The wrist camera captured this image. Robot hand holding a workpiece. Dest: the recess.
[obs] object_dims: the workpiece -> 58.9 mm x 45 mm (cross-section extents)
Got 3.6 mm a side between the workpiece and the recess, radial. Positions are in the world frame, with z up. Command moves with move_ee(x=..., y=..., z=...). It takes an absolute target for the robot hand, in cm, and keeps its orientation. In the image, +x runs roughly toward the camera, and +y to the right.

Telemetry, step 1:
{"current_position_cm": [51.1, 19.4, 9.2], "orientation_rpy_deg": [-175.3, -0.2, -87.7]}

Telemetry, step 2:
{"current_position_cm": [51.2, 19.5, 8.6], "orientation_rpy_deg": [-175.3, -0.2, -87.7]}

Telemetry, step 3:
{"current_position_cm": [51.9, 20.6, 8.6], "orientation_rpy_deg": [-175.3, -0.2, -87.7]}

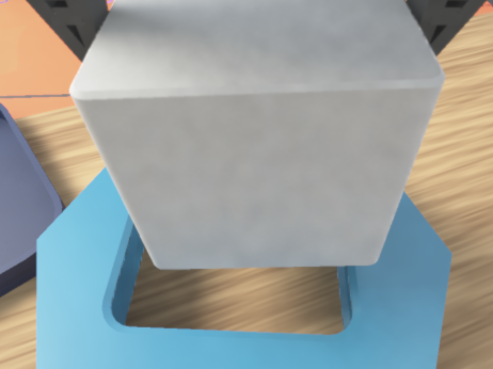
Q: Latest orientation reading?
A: [-175.3, -0.2, -87.7]

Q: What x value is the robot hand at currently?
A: 51.9 cm
